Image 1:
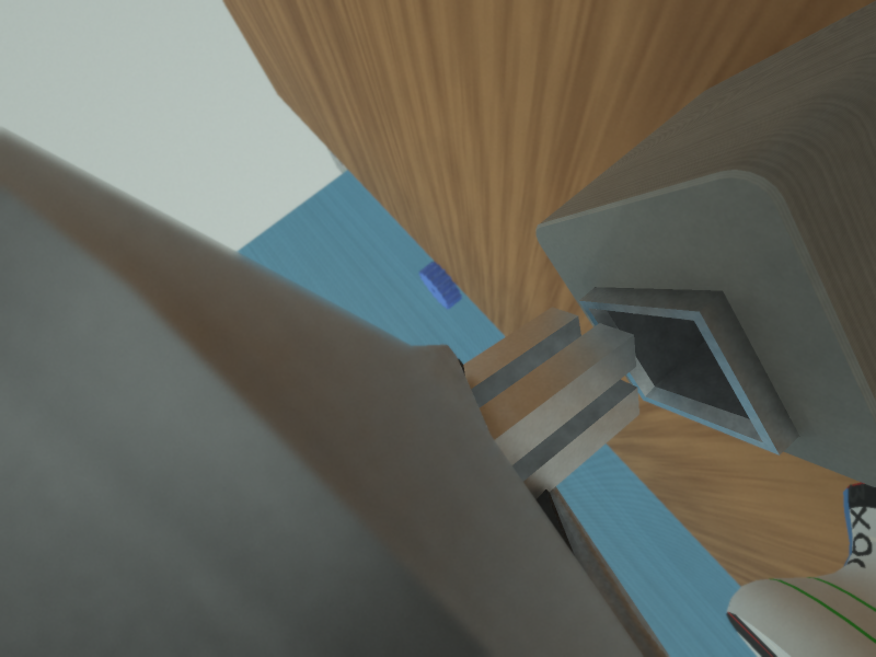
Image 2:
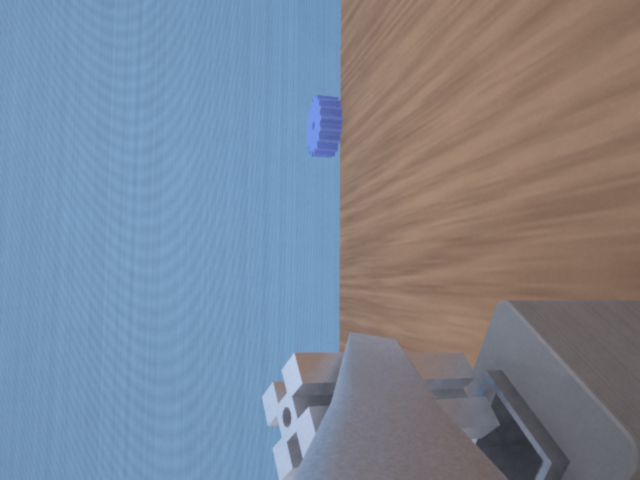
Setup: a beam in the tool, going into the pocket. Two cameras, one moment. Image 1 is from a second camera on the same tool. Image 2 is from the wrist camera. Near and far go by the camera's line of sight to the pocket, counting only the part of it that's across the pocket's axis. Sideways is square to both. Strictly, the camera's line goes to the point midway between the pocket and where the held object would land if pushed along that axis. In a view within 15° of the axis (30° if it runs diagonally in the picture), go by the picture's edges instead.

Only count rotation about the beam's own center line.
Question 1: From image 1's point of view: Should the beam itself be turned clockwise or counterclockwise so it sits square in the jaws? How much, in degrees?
Counterclockwise, 20°
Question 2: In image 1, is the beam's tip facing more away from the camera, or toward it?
Away
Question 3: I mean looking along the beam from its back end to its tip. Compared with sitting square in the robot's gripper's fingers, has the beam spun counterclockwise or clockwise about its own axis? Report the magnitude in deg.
Clockwise, 20°
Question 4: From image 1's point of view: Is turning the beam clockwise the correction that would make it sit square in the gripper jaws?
No
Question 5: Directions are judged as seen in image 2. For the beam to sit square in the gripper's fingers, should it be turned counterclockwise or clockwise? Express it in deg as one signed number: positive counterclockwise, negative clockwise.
20
